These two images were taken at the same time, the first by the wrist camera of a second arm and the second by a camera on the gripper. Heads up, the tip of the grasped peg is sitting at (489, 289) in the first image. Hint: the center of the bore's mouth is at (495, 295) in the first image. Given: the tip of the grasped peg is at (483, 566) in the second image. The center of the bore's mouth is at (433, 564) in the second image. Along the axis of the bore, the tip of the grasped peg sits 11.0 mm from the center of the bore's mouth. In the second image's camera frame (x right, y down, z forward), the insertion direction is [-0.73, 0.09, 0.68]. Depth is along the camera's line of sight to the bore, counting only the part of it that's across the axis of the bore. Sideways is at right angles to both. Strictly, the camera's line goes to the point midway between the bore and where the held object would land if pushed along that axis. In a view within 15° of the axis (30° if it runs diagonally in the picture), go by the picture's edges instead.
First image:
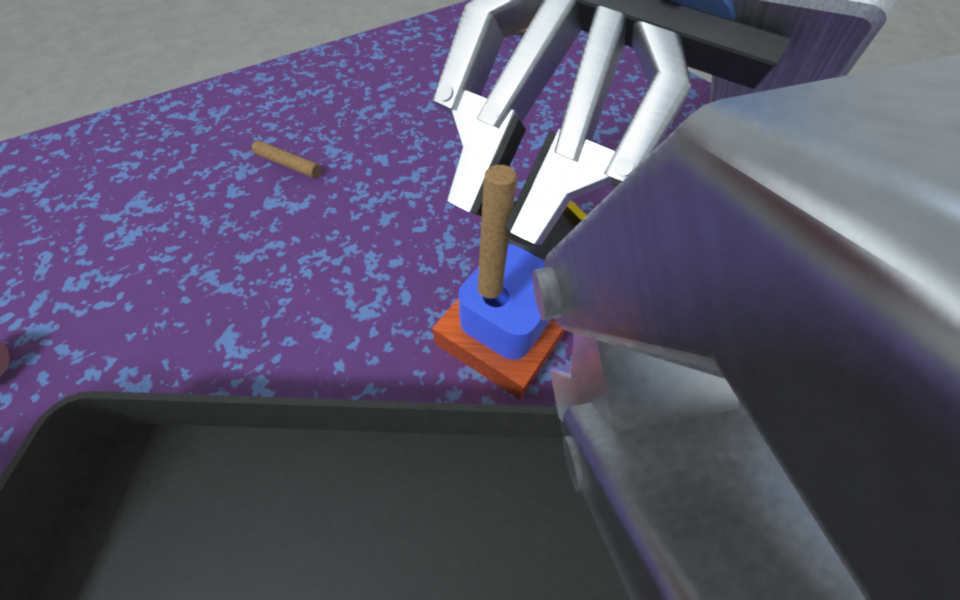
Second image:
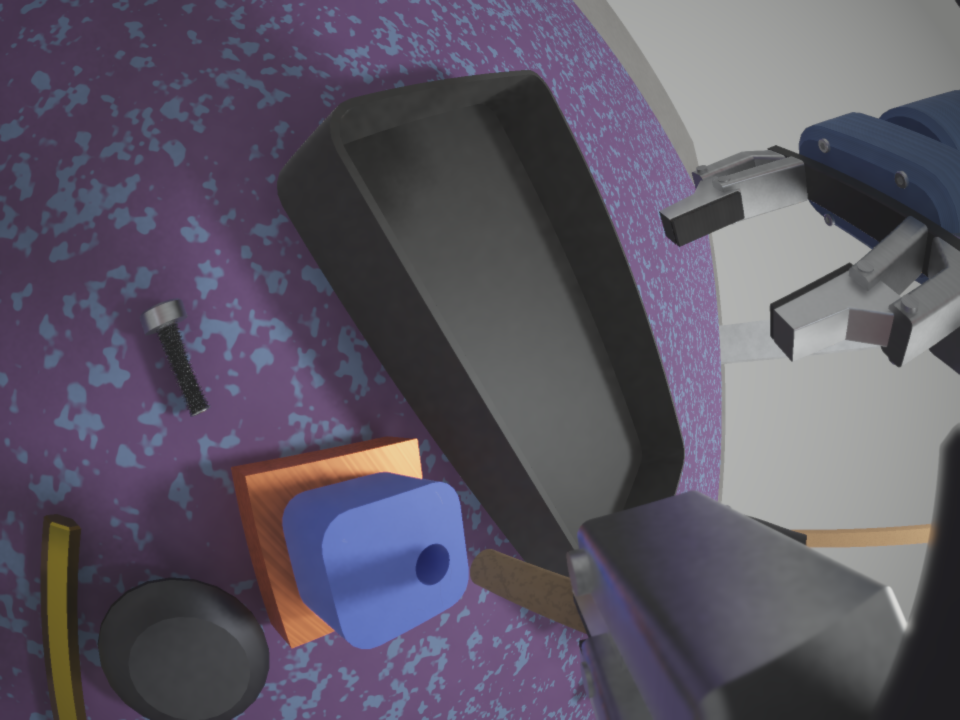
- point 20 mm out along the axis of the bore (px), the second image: (499, 588)

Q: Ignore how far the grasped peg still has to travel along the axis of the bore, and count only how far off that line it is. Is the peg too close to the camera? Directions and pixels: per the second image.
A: No.

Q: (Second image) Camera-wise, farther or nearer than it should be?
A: Farther
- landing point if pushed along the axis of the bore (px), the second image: (449, 555)
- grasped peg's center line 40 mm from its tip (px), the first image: (498, 197)

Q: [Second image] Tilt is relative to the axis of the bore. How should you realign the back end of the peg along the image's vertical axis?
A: Tilt it up

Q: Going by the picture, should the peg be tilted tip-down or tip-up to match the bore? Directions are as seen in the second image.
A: tip-down
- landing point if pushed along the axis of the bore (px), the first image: (488, 305)
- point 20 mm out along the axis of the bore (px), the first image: (498, 264)
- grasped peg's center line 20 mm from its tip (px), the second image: (553, 596)

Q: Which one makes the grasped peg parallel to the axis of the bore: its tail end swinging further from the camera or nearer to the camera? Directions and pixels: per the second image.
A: further

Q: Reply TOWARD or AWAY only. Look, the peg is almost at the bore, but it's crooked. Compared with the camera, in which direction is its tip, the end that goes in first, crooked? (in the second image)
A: AWAY
